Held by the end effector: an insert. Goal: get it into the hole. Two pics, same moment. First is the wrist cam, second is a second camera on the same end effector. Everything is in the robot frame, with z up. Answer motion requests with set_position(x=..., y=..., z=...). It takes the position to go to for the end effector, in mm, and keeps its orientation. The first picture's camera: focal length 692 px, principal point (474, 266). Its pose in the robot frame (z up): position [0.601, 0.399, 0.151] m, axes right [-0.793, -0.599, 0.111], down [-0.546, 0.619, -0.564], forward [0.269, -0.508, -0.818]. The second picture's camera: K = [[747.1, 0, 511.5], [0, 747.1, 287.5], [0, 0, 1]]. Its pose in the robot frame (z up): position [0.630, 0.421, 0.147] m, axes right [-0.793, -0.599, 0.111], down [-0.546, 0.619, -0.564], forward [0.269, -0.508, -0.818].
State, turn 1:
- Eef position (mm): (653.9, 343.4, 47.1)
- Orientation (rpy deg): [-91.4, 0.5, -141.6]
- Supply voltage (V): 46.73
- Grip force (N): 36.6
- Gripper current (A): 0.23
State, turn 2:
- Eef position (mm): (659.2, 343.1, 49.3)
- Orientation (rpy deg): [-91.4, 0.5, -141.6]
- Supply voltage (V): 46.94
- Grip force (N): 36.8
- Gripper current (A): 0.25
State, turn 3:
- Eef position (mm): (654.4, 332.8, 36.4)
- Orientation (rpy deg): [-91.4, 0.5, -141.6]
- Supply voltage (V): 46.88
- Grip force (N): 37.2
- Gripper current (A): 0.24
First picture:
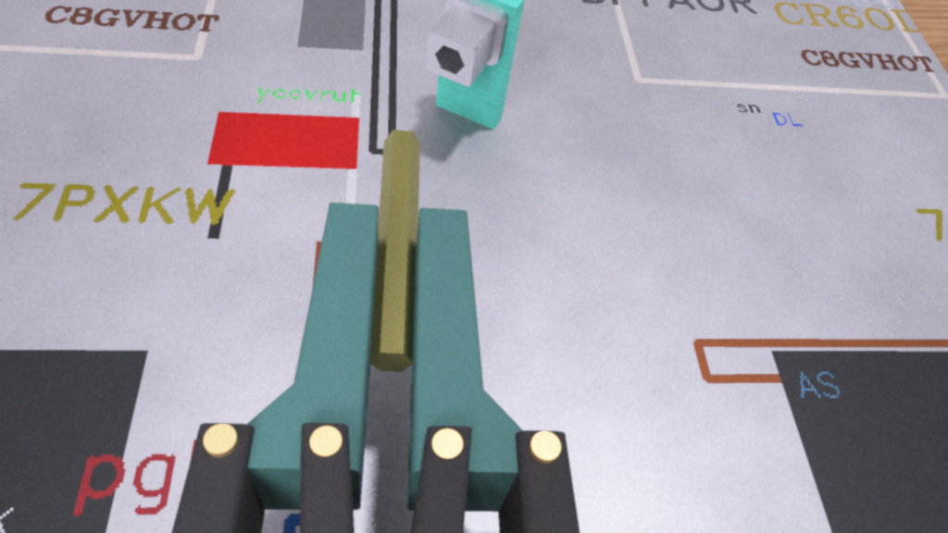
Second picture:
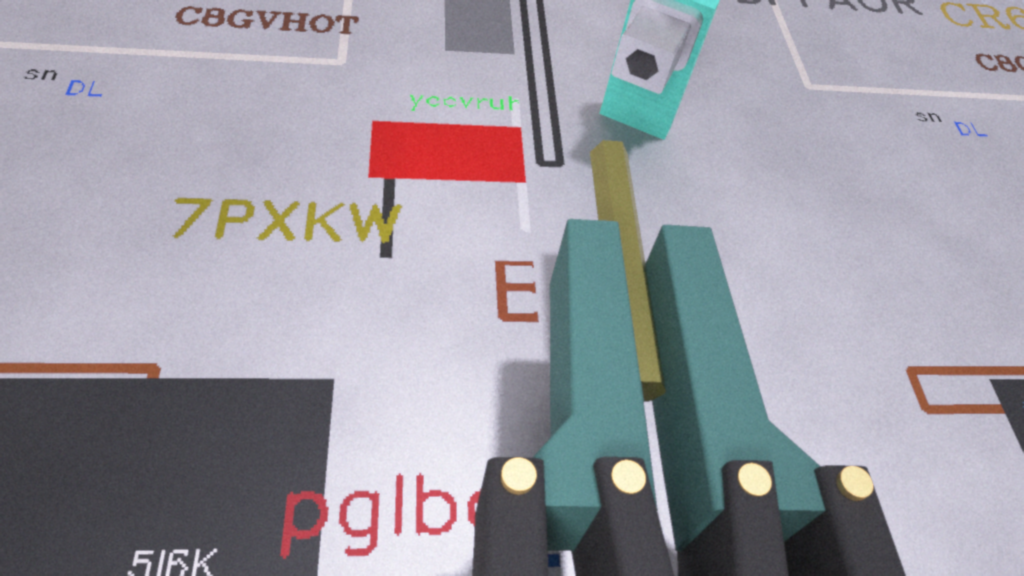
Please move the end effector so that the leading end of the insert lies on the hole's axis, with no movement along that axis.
set_position(x=658.0, y=333.6, z=36.3)
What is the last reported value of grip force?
37.2 N
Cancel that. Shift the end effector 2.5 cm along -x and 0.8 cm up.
set_position(x=629.4, y=332.8, z=44.4)
